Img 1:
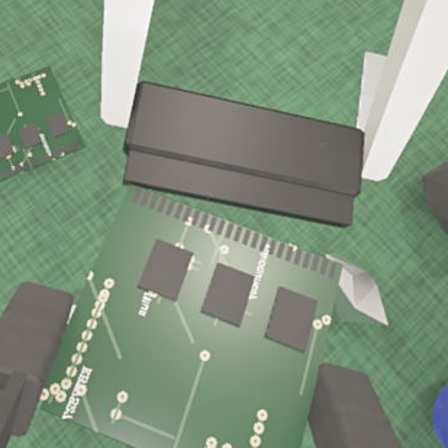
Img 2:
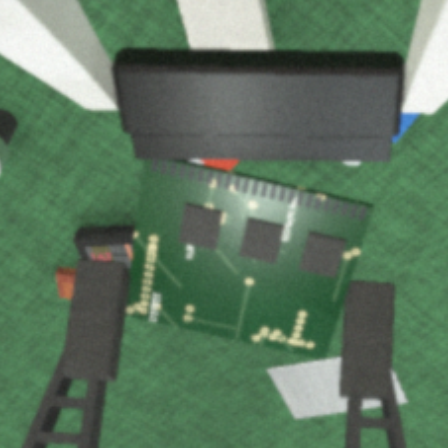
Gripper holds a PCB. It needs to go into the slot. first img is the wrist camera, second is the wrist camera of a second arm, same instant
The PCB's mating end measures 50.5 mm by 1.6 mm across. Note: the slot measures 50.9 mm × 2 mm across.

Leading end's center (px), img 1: [235, 224]
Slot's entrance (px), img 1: [237, 204]
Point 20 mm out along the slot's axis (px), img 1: [225, 293]
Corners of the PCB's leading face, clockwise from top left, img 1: [132, 183], [341, 263], [338, 264], [132, 186]
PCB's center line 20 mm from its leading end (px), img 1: [206, 310]
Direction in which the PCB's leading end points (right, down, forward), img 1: [0.34, -0.83, 0.45]
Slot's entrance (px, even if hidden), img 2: [263, 152]
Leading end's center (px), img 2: [260, 179]
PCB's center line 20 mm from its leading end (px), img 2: [245, 249]
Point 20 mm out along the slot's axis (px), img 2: [266, 219]
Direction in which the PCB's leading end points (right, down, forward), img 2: [0.23, -0.81, -0.54]
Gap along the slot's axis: 5.1 mm
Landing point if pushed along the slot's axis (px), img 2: [260, 161]
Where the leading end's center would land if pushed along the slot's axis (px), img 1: [238, 202]
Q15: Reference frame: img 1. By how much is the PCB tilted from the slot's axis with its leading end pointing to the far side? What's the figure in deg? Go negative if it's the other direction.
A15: 10
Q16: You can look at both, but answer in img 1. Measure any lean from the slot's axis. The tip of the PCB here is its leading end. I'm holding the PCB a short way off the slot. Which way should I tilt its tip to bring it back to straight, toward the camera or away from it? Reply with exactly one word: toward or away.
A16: toward
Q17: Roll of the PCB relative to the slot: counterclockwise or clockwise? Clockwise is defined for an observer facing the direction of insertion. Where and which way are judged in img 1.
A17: Counterclockwise
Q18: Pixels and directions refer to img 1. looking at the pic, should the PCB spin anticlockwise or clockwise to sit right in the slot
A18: clockwise
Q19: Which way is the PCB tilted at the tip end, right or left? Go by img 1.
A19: Right
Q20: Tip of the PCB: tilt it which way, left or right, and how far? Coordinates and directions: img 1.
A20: 10° to the left
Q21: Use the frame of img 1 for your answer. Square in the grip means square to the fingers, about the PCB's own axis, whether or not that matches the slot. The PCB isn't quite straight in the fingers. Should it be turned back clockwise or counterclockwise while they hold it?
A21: It should be turned back clockwise, 5 degrees.
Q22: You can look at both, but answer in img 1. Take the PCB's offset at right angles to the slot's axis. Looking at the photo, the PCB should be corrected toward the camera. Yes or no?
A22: No
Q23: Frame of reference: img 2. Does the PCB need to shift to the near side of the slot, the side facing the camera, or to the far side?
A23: far
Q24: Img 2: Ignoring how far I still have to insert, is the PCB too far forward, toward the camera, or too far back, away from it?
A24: It's too far forward.
